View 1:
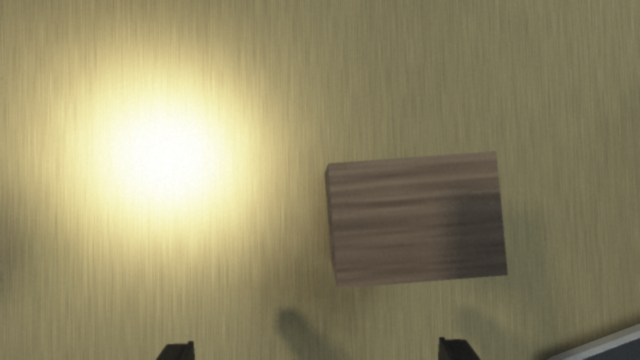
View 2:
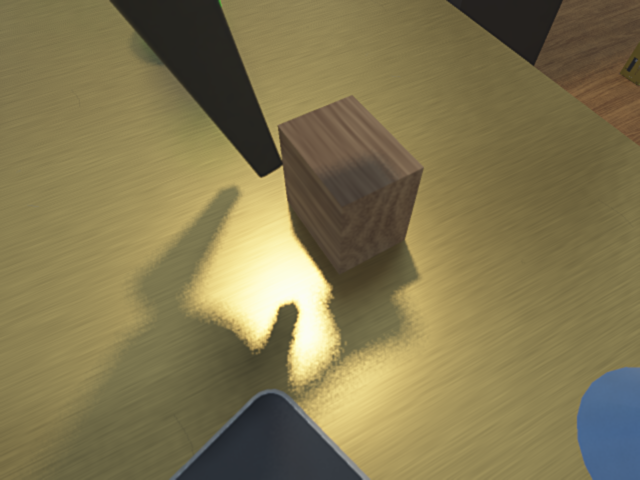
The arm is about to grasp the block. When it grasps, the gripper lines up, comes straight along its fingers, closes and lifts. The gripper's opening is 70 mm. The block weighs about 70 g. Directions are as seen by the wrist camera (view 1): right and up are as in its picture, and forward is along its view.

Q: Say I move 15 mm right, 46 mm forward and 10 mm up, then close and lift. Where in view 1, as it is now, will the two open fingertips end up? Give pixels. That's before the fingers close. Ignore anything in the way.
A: [266, 281] and [441, 279]

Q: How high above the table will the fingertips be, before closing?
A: 19 mm

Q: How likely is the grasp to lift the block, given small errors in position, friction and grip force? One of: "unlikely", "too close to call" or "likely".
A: unlikely

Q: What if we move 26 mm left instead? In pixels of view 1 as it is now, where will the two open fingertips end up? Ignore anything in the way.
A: [105, 356] and [348, 352]
